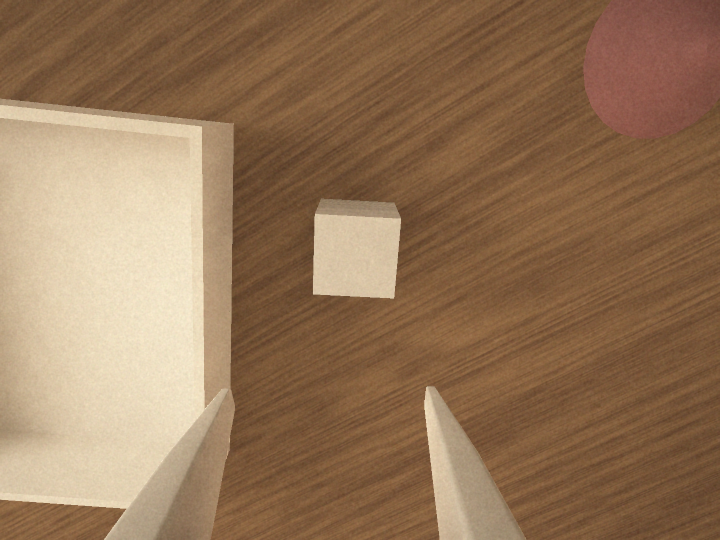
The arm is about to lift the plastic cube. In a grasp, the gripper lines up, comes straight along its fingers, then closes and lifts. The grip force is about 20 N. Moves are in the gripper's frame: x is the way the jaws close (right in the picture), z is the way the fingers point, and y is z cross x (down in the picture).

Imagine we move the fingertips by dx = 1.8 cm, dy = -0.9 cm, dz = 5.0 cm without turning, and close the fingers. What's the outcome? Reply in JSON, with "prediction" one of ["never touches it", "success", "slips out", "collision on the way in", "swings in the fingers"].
{"prediction": "slips out"}

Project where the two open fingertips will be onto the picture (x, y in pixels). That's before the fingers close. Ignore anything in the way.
[299, 288] and [454, 287]
